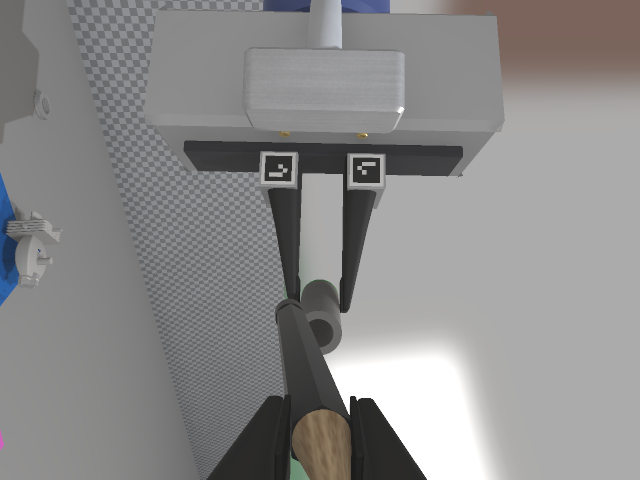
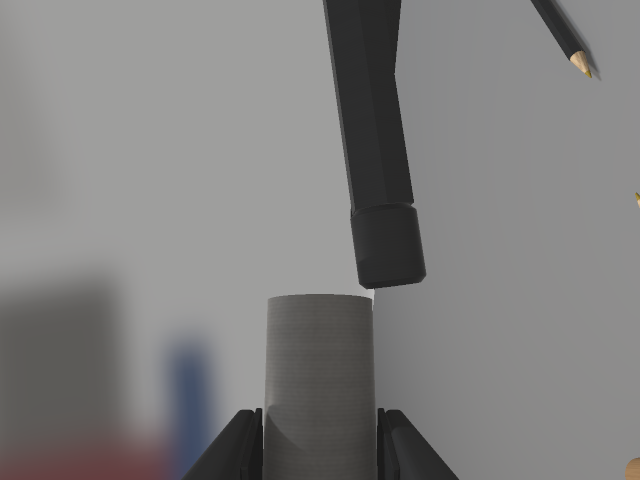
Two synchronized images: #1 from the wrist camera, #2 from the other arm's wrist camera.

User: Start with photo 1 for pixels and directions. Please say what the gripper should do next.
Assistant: Swing the held object's tail end 6° to the left and 9° further from the camera, pivoting on its leading end. Shift the held object 12.6 mm to the right and 7.6 mm further from the camera. Then guide it straight in.

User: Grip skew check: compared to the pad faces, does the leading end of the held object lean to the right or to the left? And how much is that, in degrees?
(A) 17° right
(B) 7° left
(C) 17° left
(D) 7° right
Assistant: B

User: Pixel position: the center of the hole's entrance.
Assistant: [318, 333]

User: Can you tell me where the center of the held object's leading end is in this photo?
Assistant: [288, 312]

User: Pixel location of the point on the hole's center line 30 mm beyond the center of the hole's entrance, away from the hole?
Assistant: [317, 368]

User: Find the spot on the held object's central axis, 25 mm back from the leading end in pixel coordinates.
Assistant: [292, 326]

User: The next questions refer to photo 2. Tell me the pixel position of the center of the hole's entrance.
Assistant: [320, 300]

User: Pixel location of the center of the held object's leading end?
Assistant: [393, 285]

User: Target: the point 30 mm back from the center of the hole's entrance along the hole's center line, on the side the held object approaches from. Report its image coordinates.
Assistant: [320, 146]

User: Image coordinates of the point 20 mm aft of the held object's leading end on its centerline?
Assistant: [375, 163]

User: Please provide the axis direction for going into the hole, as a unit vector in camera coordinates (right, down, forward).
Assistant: [0.00, 0.97, -0.25]

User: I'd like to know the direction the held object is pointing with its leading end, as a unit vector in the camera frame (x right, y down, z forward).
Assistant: [0.13, 0.99, -0.10]

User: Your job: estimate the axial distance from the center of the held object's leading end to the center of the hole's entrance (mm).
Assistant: 1.4

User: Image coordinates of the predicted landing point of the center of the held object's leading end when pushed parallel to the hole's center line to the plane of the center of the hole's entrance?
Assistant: [393, 294]

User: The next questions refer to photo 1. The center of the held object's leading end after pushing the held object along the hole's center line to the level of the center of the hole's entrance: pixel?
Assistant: [289, 310]

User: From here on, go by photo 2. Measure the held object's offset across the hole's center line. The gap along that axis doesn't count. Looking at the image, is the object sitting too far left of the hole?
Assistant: No

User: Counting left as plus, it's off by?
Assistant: -12.3 mm

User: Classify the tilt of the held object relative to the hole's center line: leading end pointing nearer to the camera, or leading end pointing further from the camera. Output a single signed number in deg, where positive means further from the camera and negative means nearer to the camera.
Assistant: 9

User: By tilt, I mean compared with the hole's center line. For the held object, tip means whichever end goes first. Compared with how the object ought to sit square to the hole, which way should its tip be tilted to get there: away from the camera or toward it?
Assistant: Toward it
